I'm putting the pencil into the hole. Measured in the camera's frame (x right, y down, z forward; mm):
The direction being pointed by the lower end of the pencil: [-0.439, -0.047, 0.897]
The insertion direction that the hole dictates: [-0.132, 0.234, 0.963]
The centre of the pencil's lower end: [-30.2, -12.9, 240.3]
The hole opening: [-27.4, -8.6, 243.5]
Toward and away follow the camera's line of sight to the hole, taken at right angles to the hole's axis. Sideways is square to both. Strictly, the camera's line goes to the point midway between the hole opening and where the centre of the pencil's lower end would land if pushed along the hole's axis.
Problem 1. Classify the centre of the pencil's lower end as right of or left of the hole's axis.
Left
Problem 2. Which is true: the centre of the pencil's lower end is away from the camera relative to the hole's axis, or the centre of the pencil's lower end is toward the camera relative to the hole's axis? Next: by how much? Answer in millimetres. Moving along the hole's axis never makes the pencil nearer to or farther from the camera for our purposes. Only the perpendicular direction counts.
Away, 3.3 mm
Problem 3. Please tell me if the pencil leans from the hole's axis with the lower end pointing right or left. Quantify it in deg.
Left, 19°
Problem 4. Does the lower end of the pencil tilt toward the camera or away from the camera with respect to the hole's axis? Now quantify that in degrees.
Away, 15°
